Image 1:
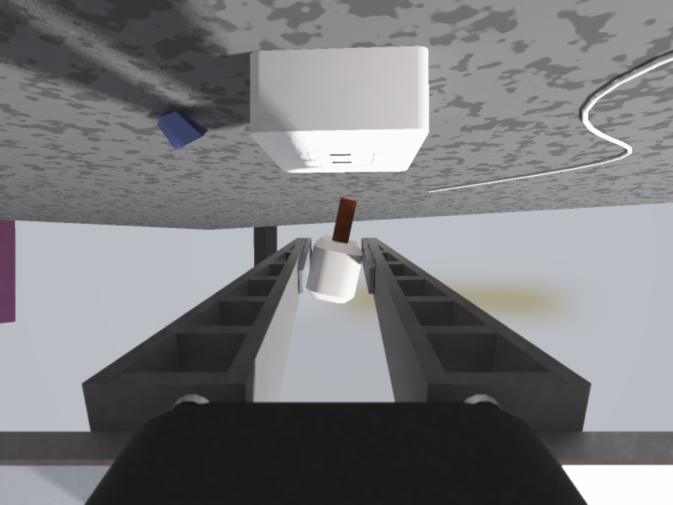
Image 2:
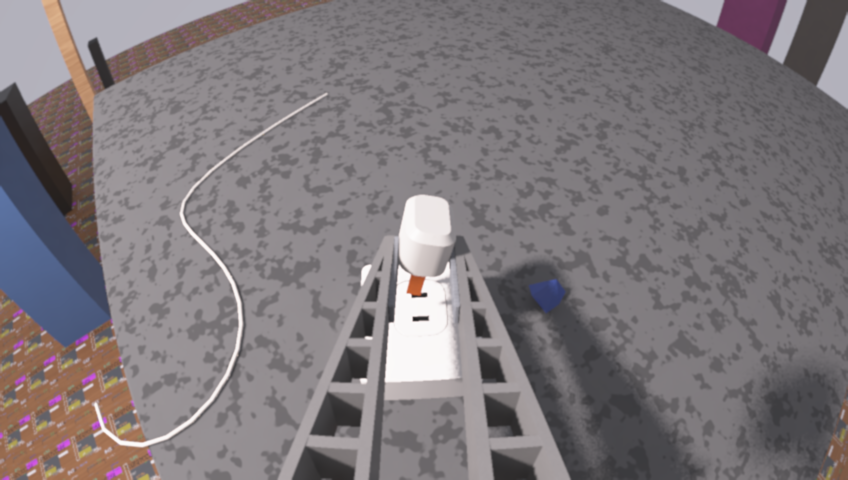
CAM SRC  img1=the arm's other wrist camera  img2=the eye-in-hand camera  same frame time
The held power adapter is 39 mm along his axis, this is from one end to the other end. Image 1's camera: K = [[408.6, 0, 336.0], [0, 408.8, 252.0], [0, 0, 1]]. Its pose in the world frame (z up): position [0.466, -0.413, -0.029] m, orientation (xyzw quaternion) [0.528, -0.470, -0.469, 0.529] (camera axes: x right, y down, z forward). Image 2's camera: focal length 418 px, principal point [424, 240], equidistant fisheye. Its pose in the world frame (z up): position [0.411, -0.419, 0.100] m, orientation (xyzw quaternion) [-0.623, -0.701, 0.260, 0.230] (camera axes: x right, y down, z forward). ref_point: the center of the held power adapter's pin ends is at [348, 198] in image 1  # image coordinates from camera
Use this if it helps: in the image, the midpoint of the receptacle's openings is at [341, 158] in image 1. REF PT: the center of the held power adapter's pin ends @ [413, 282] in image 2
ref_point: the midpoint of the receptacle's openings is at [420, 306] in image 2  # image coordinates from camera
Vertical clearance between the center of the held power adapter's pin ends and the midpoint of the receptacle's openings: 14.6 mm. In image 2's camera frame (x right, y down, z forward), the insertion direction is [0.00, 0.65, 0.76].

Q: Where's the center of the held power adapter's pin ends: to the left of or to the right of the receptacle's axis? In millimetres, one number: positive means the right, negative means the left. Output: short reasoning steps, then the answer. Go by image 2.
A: Leading end at [413, 282], receptacle at [420, 306]
Gap along the axis ≈ 14.6 mm
Pushed straight in, it lands at [413, 300]
Its miss has a component of 6.1 px to the left
Scale that way ≈ 2.16 px/mm
Offset = 6.1 / 2.16 = 2.8 mm
So: -2.8
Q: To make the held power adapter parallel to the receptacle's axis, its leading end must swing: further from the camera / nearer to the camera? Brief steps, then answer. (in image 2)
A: Leading end at [413, 282]
30 mm back along its center line: [427, 231]
If it were straight, that would be at [411, 238]
The difference has a component of 7.5 px further from the camera
At about 1.95 px/mm, that's 7.5 / 1.95 = 3.8 mm
Its back end leans asin(3.8 / 30) = 7° that way, so its leading end points nearer to the camera
So: further
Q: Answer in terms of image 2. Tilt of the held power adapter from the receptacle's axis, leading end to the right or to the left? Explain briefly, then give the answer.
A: Leading end at [413, 282]
30 mm back along its center line: [427, 231]
If it were straight, that would be at [411, 238]
The difference has a component of 16.2 px to the right
At about 2.6 px/mm, that's 16.2 / 2.6 = 6.2 mm
Its back end leans asin(6.2 / 30) = 12° that way, so its leading end points to the left
So: left
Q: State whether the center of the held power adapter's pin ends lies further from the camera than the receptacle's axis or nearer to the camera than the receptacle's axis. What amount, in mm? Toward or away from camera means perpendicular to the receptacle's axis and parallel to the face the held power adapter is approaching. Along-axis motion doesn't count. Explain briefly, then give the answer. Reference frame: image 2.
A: Image 2: leading end at [413, 282], receptacle at [420, 306]
Image 1: leading end at [348, 198], receptacle at [341, 158]
Let g be the gap along the axis, d the offset away from image 2's camera, and s the offset to the right in image 2
s ≈ -2.8 mm
In image 2 it looks 10.4 mm out along the axis: 0.52 g + 0.85 d + 0.01 s = 10.4
In image 1 it looks 15.0 mm out along the axis: 0.97 g + 0.22 d + 0.01 s = 15.0
Solving: g = 14.8 mm, d = 3.2 mm
So: further, 3.2 mm
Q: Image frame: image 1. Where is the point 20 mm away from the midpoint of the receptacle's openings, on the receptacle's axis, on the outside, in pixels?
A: [341, 211]
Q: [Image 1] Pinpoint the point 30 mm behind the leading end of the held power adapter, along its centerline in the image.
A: [333, 272]
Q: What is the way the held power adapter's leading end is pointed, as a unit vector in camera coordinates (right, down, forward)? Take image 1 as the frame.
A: [0.20, -0.97, -0.14]
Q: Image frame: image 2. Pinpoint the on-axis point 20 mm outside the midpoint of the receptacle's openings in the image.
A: [419, 281]
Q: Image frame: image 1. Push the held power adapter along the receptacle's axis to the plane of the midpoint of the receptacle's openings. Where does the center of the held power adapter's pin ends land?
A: [348, 160]
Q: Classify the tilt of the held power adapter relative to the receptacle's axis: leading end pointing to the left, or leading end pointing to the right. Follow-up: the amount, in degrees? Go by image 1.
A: right, 12 deg
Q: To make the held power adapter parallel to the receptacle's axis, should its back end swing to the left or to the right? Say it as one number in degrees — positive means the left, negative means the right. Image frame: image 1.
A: -12
